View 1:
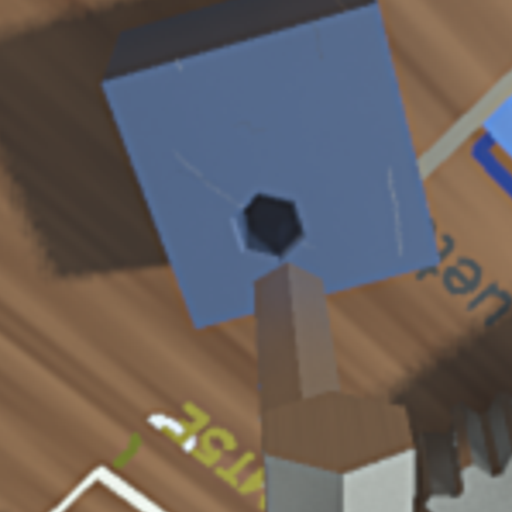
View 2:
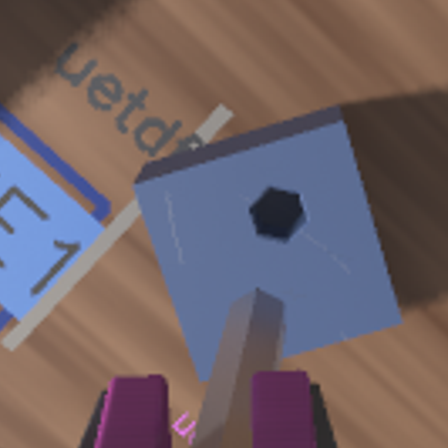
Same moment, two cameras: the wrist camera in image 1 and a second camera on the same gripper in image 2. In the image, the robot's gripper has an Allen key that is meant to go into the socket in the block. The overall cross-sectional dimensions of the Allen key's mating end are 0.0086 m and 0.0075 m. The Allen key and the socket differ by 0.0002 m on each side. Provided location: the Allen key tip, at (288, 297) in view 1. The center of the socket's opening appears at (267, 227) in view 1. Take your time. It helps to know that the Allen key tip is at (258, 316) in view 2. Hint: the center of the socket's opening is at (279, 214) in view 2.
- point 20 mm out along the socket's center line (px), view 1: (265, 292)
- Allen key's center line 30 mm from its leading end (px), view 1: (302, 436)
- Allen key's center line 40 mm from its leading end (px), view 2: (237, 413)
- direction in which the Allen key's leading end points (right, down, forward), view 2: [0.03, -0.35, 0.94]
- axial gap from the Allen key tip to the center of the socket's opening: 37 mm
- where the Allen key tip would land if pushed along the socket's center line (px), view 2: (262, 259)
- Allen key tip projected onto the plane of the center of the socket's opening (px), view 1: (288, 173)

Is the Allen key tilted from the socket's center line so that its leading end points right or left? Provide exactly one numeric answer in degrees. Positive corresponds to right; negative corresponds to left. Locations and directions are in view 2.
3

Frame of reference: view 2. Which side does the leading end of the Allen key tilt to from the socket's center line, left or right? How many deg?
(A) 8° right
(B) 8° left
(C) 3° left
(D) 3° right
D

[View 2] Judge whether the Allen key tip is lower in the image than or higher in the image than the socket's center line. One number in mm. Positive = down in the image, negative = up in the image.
7

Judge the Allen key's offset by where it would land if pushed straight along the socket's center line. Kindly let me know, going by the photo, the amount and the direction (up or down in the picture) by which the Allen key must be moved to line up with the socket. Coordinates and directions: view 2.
Up, 7 mm

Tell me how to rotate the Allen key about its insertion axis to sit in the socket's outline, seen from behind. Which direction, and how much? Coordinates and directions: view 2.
Counterclockwise, 15 degrees

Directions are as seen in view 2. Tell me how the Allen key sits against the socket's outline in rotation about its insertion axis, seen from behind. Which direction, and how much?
Clockwise, 15 degrees

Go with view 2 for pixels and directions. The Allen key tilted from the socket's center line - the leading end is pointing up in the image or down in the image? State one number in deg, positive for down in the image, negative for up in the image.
-1
